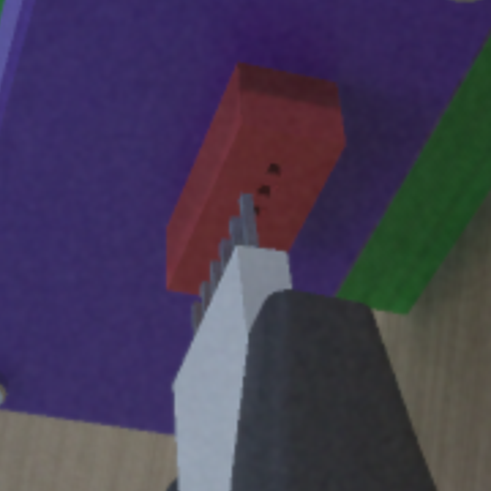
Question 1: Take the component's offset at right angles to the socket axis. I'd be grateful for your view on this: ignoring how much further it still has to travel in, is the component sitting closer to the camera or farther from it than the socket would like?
closer

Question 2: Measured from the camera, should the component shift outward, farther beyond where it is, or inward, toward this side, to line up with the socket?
Outward

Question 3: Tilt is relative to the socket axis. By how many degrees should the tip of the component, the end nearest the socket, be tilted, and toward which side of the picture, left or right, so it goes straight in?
3° to the right

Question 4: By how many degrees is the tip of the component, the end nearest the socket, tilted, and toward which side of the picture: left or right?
3° to the left

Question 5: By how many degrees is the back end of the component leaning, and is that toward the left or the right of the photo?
3°, toward the right.

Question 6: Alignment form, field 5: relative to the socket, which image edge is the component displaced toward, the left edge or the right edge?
Left edge

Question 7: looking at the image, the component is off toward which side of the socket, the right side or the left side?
the left side
